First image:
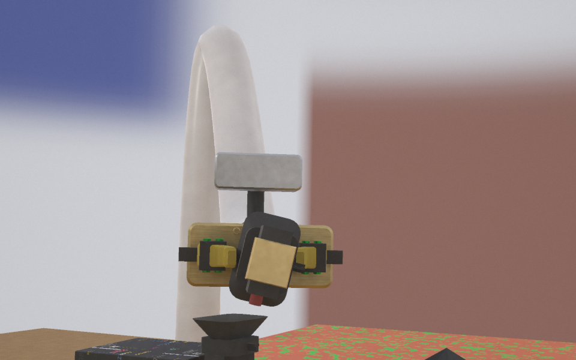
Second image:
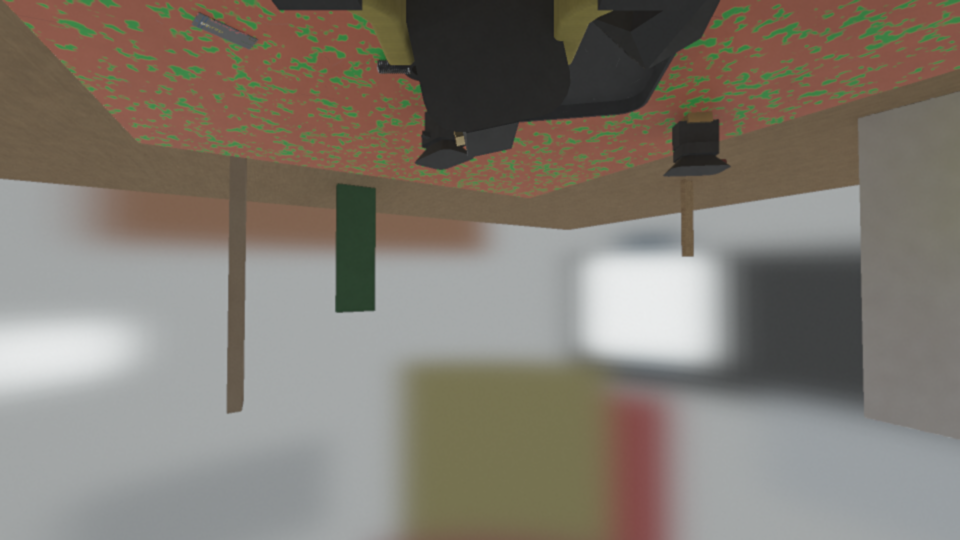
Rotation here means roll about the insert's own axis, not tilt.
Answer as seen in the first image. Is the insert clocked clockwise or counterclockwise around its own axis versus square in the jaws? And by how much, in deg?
Clockwise, 12.3°
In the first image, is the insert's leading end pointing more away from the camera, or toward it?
Toward
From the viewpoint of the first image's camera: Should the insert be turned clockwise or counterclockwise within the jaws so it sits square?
Counterclockwise
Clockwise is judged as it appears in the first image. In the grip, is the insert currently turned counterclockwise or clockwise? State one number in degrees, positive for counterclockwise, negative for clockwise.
-12.3
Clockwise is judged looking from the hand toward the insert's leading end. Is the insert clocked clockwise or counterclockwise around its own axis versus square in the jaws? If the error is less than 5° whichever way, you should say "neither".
Counterclockwise
